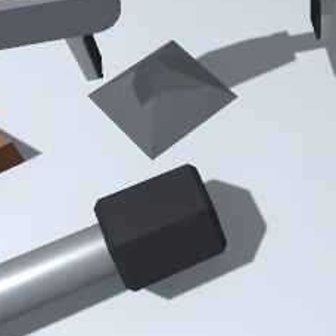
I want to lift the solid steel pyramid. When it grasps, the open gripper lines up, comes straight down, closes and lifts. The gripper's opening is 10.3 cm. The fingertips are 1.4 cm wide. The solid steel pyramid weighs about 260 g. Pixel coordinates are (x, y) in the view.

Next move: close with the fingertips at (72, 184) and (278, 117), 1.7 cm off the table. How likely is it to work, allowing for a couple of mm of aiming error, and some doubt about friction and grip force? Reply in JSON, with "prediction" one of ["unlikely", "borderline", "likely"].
{"prediction": "unlikely"}
